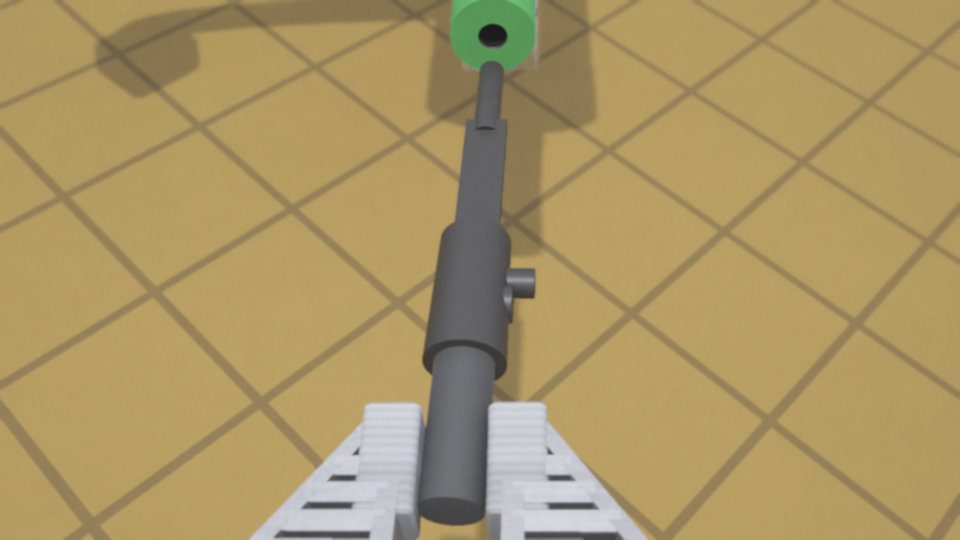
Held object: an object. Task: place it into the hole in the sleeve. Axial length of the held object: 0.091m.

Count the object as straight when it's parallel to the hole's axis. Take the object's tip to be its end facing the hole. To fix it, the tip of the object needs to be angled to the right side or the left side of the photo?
It needs to be angled to the left side.

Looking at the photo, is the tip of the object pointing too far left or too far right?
It's pointing too far right.

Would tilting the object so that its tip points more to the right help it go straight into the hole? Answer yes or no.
no

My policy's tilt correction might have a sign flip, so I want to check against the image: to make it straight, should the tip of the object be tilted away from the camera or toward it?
The tip should be tilted away from the camera.

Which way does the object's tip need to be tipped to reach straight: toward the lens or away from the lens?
Away from the lens, by 2°.

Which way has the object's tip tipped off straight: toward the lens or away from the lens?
Toward the lens, by 2°.

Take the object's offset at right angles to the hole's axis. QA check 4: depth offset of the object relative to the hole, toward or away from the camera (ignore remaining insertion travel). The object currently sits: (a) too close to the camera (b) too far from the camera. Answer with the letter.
b

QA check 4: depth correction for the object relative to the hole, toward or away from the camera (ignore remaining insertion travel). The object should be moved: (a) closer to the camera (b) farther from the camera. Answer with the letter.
a

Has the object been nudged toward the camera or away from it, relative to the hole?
Away from it
